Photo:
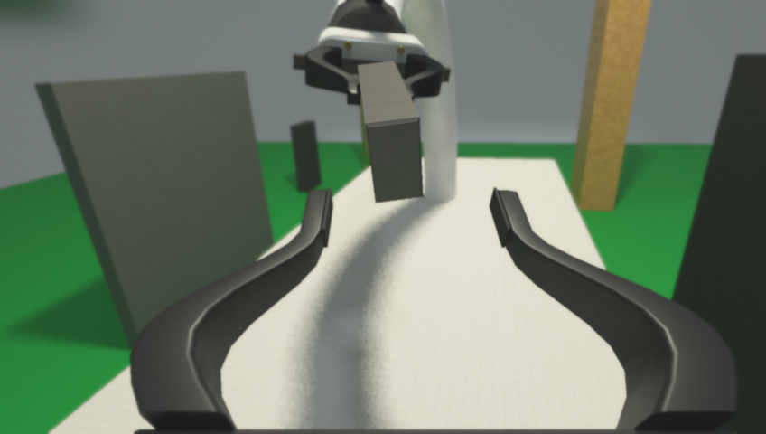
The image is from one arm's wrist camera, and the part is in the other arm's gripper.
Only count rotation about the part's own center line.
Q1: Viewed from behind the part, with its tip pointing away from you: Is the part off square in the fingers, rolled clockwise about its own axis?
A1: yes

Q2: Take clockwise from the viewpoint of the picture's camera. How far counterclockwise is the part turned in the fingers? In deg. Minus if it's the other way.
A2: 11.6

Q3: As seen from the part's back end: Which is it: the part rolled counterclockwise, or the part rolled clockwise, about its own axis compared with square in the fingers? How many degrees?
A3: clockwise, 11.6°
